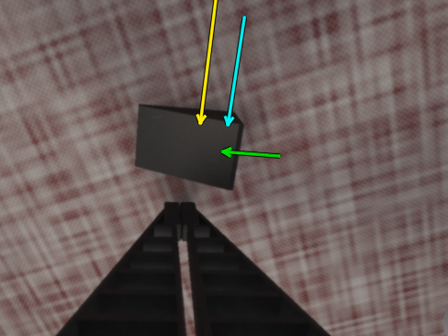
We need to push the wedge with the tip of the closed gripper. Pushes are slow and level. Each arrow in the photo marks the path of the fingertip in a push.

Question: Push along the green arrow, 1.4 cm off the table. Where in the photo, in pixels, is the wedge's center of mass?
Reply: [196, 144]

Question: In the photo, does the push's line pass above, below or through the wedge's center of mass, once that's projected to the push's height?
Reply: Through it

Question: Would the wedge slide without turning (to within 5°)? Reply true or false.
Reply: true
